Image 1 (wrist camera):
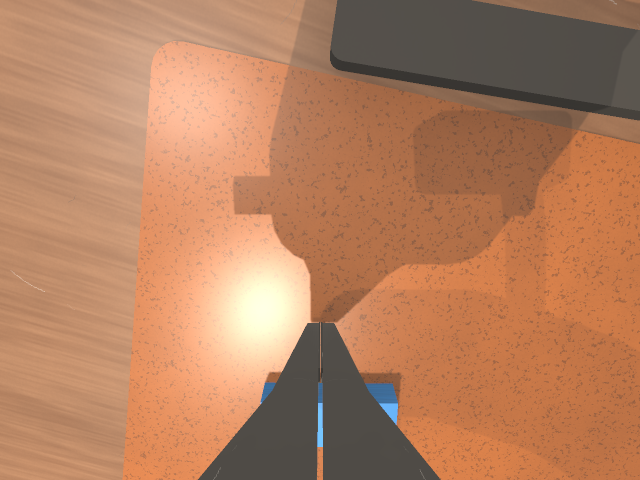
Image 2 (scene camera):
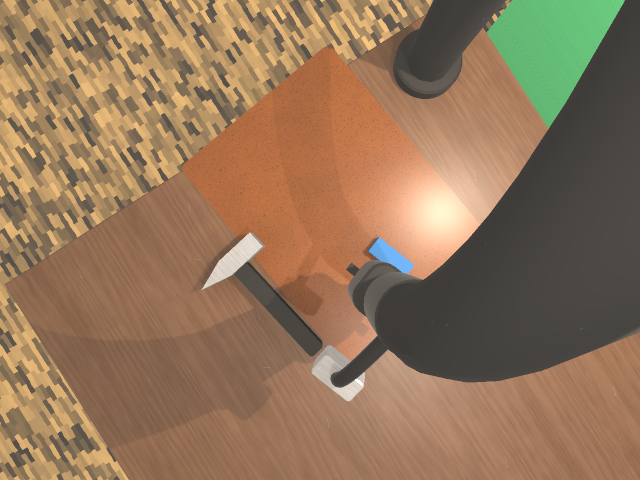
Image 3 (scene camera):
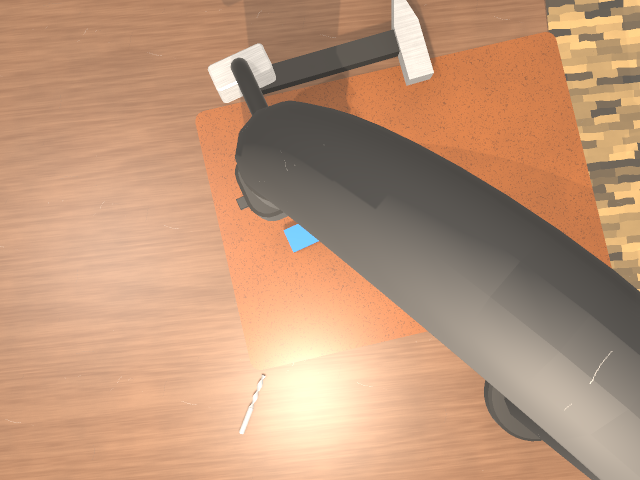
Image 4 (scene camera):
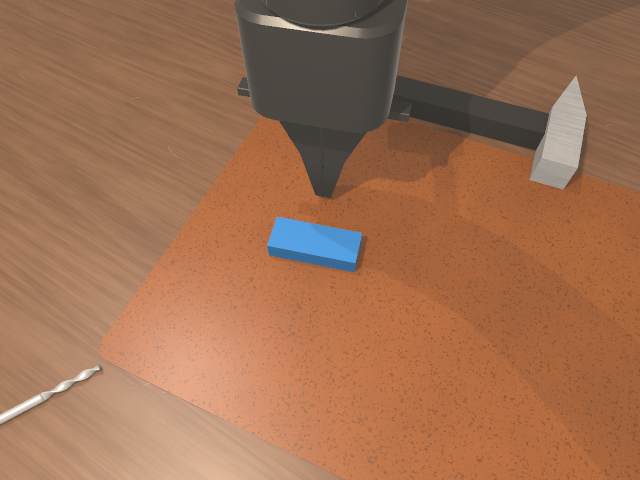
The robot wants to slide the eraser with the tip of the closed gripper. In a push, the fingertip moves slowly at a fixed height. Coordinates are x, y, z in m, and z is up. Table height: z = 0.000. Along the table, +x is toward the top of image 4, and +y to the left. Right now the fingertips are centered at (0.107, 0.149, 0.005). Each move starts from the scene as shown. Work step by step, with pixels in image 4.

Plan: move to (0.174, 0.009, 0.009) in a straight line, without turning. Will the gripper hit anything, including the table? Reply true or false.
Path of the gripper's tip: (324, 194) to (500, 121)
Height above the table: 0.005 m to 0.009 m
After 0.136 m, a finger hits the hammer at (493, 119).
Answer: true

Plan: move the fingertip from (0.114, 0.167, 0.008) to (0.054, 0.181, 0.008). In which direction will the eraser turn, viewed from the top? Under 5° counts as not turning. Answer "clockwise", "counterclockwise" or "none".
Center of mass: (315, 244)
Path: (300, 183) to (277, 254)
Looking along the push, its line passes 0.023 m right of the center of mass.
Pushing on the right turns it counterclockwise.
Answer: counterclockwise

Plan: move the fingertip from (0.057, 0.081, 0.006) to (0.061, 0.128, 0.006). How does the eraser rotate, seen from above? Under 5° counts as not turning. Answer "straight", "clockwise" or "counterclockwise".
Center of mass: (315, 244)
Path: (424, 251) to (354, 246)
The line of the push goes through the center of mass.
That leaves almost no lever to turn it.
Answer: straight

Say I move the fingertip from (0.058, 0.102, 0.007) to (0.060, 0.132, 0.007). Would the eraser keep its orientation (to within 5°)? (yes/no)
Center of mass: (315, 244)
Path: (393, 250) to (349, 247)
The line of the push goes through the center of mass.
That leaves almost no lever to turn it.
Answer: yes

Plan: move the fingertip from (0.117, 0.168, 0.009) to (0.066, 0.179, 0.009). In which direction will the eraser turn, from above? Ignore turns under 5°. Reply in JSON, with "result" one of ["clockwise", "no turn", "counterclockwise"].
Center of mass: (315, 244)
Path: (298, 180) to (279, 239)
Looking along the push, its line passes 0.024 m right of the center of mass.
Pushing on the right turns it counterclockwise.
Answer: {"result": "counterclockwise"}
